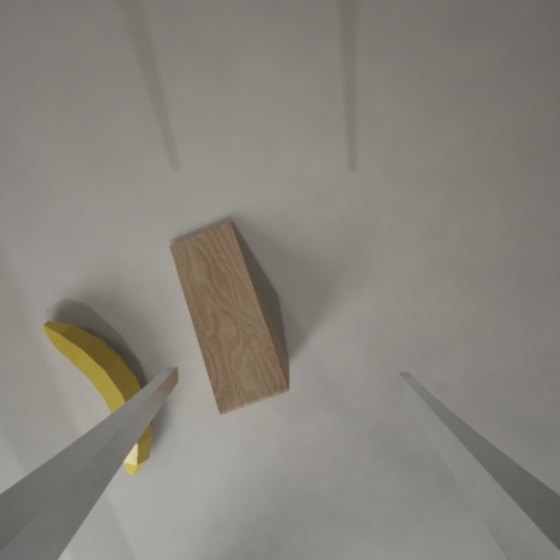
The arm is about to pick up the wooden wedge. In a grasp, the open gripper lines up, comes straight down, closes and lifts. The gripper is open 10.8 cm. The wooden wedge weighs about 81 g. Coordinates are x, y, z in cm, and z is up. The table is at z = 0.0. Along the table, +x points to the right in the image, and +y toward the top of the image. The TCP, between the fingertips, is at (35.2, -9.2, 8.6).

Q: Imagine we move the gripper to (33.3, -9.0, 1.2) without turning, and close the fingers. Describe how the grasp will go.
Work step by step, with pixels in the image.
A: Open fingertips: (188, 325) and (335, 328)
Their height above the table: 1.2 cm
Way in: clear.
The fingers overlap it by 2.1 cm from their tips.
Width at the pads: 5.3 cm
Once gripped, the pads press on it about 15° from head-on.
Weight: about 81 g
Center of mass: (237, 331), 0.3 cm horizontally from the middle of where it's gripped
The pads can hold that.
Answer: It's held firmly, and lifts cleanly.
